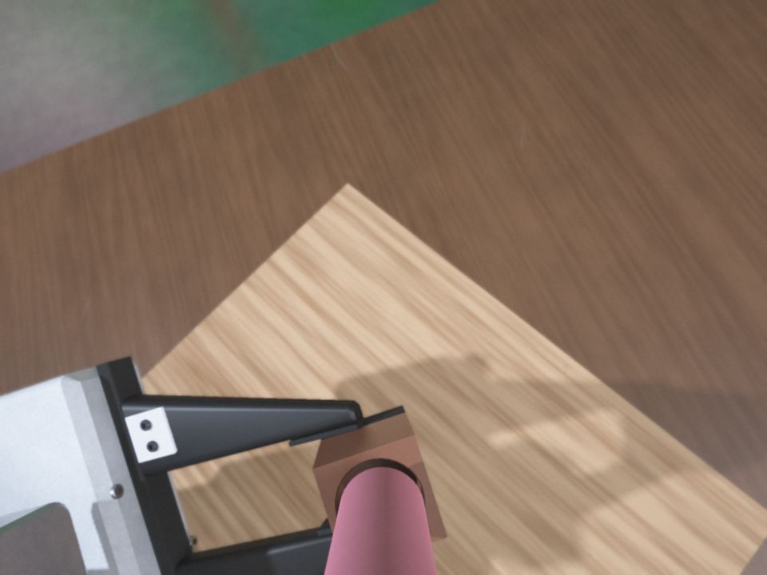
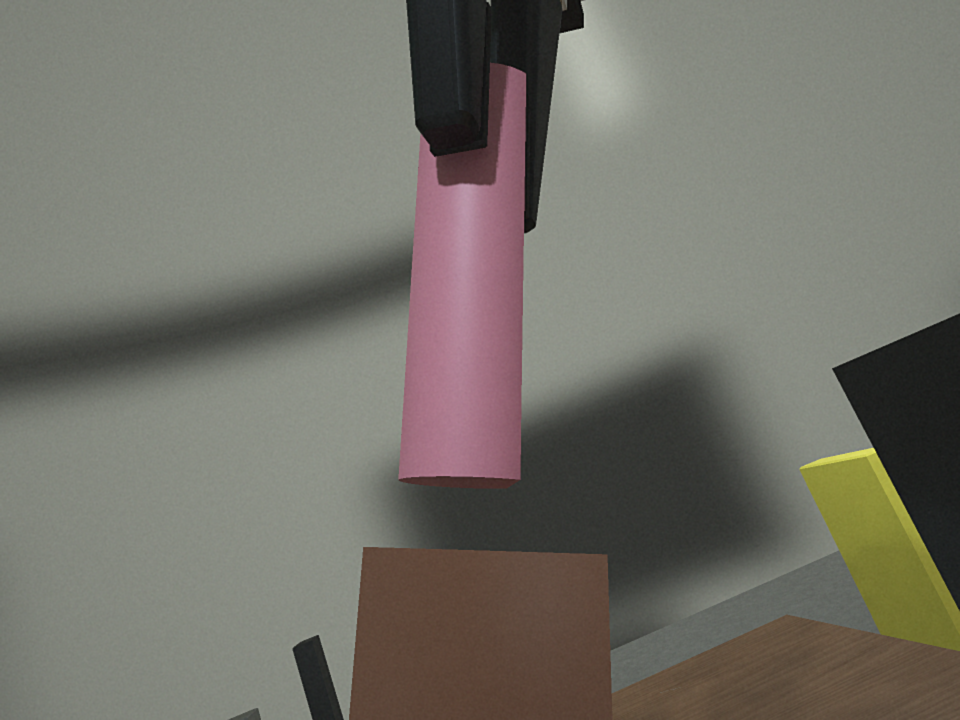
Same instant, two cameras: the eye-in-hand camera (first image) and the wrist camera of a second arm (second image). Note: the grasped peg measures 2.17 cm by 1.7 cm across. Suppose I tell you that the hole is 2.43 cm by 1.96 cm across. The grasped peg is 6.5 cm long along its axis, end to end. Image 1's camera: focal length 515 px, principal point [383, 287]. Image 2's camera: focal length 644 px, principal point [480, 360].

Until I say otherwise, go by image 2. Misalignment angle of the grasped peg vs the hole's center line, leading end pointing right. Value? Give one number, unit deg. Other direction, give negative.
0
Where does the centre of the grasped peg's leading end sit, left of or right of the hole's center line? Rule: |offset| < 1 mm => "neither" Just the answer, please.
Left
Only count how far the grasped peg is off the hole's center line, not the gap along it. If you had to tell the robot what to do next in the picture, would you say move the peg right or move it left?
I'd say move it right.
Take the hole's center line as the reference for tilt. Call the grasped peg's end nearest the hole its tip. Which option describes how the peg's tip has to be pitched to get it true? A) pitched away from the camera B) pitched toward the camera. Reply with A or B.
B
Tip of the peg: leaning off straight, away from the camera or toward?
Away
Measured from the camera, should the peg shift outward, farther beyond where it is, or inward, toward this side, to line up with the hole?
Inward
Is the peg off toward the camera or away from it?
away
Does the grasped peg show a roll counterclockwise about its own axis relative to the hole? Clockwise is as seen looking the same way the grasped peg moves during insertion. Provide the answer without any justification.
Yes
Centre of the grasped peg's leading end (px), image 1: [382, 509]
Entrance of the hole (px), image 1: [380, 503]
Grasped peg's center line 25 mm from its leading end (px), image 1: [381, 560]
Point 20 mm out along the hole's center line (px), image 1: [383, 536]
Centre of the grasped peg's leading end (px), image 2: [471, 483]
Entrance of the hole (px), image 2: [484, 553]
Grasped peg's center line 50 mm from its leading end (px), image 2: [481, 183]
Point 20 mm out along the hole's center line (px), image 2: [487, 417]
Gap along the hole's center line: 10.1 mm
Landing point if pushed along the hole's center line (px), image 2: [469, 553]
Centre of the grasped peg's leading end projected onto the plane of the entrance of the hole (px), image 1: [380, 495]
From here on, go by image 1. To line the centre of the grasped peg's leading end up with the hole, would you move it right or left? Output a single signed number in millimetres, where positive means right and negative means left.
-0.3
